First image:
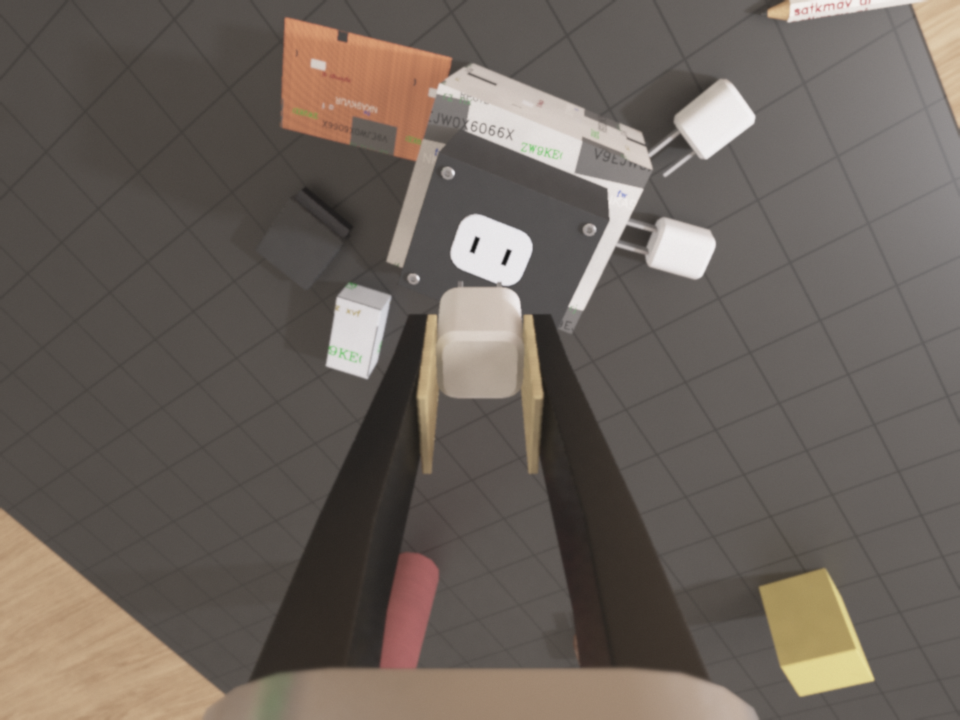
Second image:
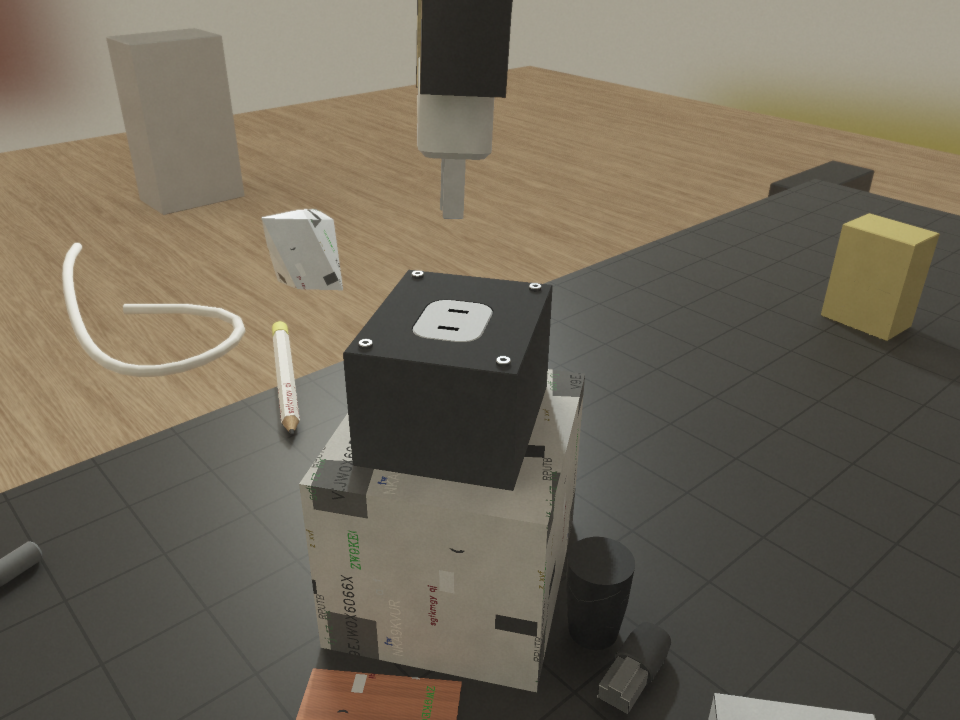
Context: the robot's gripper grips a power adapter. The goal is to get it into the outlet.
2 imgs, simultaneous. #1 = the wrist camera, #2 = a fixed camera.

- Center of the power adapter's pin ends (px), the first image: (479, 289)
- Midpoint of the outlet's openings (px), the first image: (490, 251)
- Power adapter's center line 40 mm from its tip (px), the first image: (480, 355)
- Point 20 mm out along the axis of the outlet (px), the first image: (482, 271)
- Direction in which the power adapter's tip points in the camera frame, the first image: [0.00, -0.55, 0.84]
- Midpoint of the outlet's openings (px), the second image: (453, 319)
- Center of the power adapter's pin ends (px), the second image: (451, 214)
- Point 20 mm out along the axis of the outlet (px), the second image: (452, 263)
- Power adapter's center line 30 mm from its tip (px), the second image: (454, 114)
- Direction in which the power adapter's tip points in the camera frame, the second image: [-0.05, 0.93, 0.36]
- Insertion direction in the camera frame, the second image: [-0.01, 0.87, 0.50]
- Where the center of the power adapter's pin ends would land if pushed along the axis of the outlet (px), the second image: (452, 317)
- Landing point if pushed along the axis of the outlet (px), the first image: (494, 250)

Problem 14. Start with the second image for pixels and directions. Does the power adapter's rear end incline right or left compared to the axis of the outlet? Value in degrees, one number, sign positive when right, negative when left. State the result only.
3

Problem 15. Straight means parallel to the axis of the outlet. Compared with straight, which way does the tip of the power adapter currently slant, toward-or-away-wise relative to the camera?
Toward the camera

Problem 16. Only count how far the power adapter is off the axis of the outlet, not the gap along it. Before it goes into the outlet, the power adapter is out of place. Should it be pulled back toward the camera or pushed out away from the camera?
Pulled back

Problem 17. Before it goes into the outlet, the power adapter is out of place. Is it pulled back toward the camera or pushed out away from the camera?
Pushed out

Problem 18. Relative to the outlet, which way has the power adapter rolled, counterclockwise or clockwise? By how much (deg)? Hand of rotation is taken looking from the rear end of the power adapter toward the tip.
Counterclockwise, 19 deg

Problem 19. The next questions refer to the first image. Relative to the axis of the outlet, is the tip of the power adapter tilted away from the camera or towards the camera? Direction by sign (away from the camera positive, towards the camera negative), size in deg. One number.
0

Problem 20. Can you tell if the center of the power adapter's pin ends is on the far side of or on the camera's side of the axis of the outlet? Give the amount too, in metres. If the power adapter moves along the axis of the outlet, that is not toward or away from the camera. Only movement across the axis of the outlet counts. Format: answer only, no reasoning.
Camera's side, 0.001 m

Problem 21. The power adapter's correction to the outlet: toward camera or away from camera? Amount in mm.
Away from camera, 1 mm.
